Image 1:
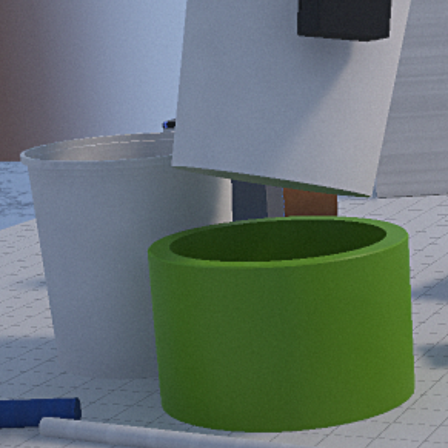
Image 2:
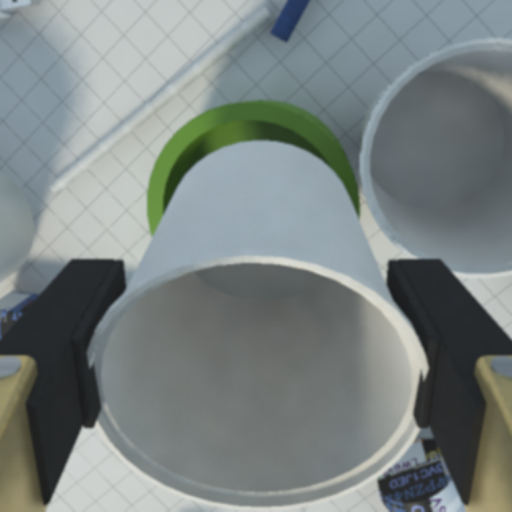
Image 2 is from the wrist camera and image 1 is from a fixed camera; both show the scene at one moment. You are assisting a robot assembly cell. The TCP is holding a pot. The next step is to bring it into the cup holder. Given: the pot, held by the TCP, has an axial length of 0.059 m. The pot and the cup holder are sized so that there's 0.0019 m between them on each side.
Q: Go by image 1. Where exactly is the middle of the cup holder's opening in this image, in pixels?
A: [277, 239]
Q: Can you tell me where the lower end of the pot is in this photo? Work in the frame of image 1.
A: [271, 182]
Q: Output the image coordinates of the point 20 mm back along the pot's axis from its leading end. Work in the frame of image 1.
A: [283, 101]
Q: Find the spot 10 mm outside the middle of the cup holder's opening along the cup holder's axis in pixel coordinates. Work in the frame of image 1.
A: [275, 198]
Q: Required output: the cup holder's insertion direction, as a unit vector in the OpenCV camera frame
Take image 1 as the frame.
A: [0.06, 0.96, 0.27]
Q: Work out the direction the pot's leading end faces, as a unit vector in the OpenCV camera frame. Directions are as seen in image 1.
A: [-0.15, 0.99, 0.08]
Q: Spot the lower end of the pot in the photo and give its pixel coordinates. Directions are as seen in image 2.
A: [261, 227]
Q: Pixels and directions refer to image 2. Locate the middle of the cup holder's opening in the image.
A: [250, 211]
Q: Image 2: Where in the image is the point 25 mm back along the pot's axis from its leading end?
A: [259, 281]
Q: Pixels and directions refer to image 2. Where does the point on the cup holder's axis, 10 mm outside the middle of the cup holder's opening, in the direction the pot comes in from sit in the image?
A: [246, 218]
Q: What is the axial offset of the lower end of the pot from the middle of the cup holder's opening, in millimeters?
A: 13.5
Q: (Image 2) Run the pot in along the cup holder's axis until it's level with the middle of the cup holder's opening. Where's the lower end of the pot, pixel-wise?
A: [266, 215]
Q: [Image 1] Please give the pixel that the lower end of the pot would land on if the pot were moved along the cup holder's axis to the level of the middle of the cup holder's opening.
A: [275, 235]
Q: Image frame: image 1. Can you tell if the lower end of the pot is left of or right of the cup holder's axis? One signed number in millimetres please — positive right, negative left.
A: -0.6
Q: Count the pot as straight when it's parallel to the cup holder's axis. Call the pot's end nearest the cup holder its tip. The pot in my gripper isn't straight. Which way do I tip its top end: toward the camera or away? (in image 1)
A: Toward the camera.
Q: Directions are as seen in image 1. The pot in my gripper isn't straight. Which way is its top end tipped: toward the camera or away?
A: Away from the camera.
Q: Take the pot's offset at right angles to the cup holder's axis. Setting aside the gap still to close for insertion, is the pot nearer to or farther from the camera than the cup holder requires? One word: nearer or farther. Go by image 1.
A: farther
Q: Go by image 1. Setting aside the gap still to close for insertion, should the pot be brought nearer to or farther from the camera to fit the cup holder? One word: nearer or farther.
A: nearer
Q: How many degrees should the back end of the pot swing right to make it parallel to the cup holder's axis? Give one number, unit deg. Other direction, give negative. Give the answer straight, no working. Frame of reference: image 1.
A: -12
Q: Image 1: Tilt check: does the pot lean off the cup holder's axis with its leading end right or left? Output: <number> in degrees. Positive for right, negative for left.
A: -12
